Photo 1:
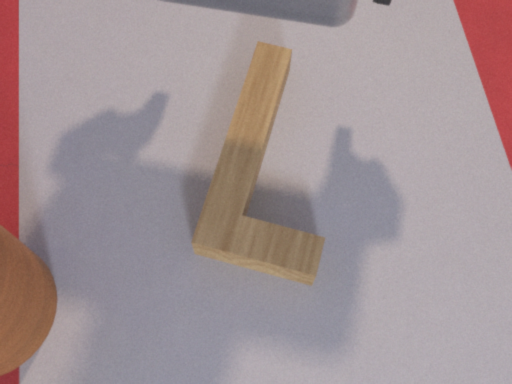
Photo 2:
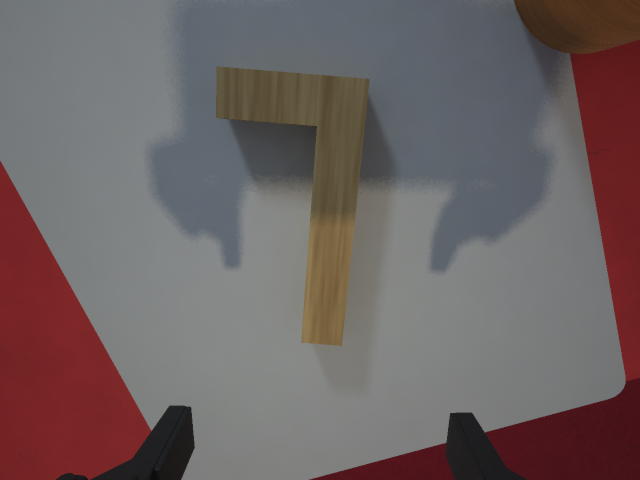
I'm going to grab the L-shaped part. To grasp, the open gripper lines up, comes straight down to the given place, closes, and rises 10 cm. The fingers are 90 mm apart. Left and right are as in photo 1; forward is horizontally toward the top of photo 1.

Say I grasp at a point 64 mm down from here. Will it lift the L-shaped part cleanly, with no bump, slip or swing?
Yes
